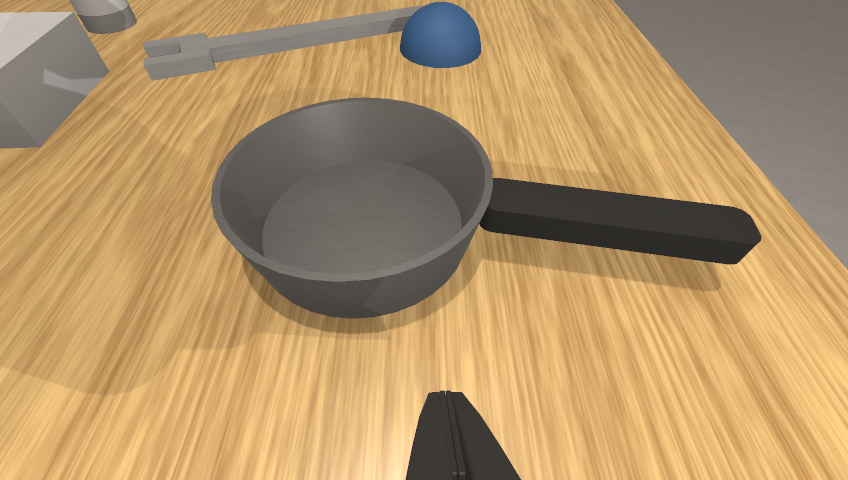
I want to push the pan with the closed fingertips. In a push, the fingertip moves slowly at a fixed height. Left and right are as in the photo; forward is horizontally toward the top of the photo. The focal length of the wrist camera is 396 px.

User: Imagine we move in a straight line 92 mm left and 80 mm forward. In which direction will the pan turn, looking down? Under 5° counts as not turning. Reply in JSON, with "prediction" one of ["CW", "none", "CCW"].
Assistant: {"prediction": "CW"}
